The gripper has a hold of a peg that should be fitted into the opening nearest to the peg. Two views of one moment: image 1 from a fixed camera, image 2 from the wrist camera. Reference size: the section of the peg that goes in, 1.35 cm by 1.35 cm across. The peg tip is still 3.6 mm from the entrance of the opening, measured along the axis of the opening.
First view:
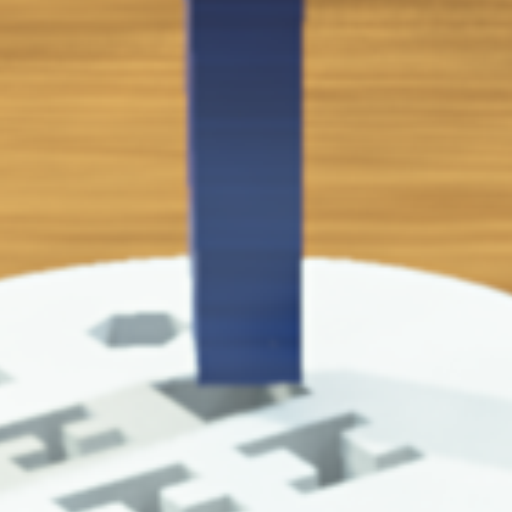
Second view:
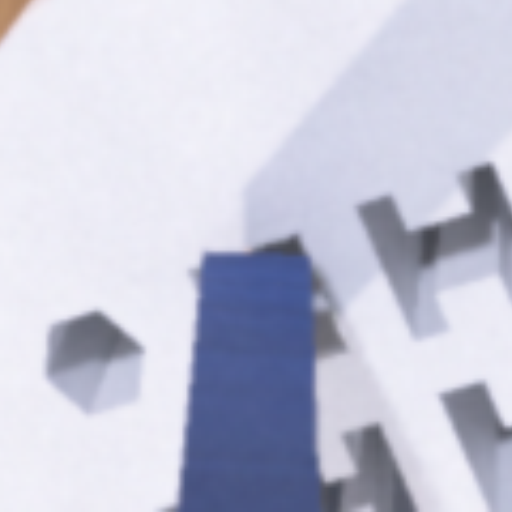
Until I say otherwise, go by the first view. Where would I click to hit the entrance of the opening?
(230, 388)
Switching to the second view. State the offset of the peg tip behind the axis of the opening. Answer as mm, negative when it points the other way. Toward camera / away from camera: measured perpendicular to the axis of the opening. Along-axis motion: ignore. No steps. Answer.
-2.1
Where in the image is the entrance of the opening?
(268, 309)
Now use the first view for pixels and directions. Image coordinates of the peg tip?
(246, 358)
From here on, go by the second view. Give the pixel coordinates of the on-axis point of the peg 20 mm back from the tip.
(251, 414)
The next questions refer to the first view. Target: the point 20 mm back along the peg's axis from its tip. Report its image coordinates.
(245, 225)
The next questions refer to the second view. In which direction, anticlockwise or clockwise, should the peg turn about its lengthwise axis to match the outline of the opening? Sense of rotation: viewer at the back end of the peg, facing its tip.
Anticlockwise
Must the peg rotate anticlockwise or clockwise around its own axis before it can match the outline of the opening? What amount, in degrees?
26 deg anticlockwise
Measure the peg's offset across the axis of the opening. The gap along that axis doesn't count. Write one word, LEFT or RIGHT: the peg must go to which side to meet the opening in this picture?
RIGHT
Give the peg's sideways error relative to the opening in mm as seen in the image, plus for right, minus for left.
-1.7 mm
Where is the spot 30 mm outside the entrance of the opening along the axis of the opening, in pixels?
(224, 491)
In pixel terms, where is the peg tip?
(254, 307)
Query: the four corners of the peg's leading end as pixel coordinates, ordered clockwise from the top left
(202, 250), (311, 256), (307, 365), (198, 358)
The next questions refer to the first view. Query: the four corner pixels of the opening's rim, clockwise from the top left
(152, 384), (251, 357), (308, 392), (208, 420)
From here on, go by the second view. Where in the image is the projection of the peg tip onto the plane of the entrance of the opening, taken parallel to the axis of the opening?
(259, 289)
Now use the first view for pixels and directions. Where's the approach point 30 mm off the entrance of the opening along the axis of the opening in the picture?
(209, 173)
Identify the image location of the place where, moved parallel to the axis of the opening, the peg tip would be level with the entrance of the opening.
(248, 383)
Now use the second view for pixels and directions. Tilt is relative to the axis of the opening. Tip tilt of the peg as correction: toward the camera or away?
As correction, the tip should be tilted 6° toward the camera.
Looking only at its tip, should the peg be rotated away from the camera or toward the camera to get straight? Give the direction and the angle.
Toward the camera, 6°
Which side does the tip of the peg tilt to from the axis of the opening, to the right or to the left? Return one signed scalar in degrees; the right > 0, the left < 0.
-7
